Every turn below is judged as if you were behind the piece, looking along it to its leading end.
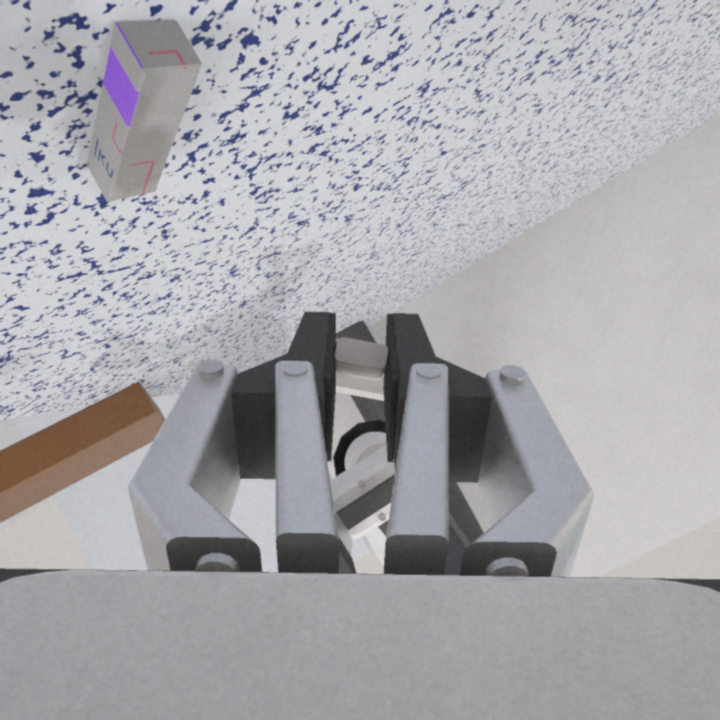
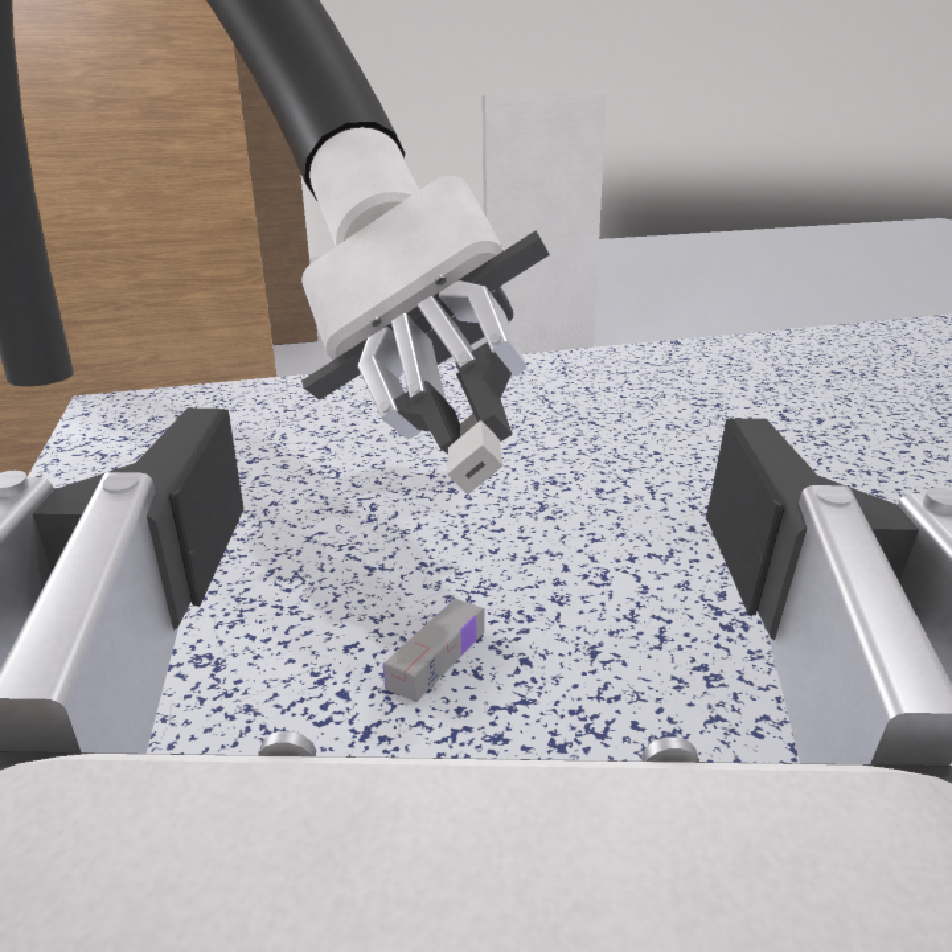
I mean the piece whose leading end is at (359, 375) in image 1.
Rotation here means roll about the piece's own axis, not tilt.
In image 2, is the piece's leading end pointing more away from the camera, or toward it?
Toward
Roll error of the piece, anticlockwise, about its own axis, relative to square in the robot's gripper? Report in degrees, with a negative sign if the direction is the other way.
-10
